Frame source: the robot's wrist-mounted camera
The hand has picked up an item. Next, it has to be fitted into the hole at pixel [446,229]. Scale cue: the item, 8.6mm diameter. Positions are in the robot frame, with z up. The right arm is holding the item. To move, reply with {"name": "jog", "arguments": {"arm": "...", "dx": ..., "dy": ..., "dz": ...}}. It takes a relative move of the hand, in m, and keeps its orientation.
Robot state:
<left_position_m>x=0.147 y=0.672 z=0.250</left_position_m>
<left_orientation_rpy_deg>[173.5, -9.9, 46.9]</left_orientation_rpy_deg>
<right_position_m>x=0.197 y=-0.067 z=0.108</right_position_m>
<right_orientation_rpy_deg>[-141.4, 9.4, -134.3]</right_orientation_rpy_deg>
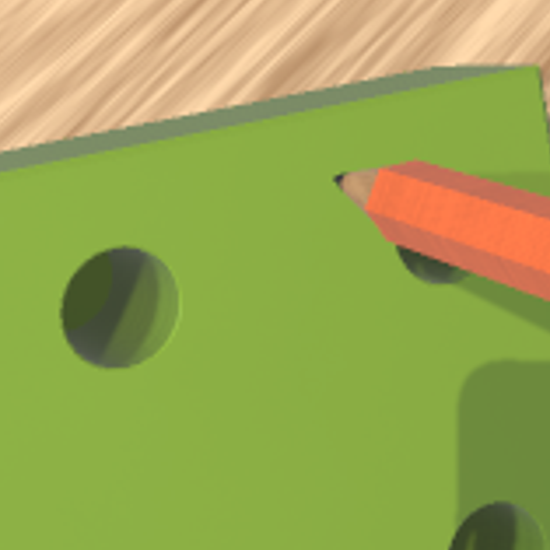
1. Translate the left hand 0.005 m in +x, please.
{"name": "jog", "arguments": {"arm": "left", "dx": 0.005, "dy": 0.000, "dz": 0.000}}
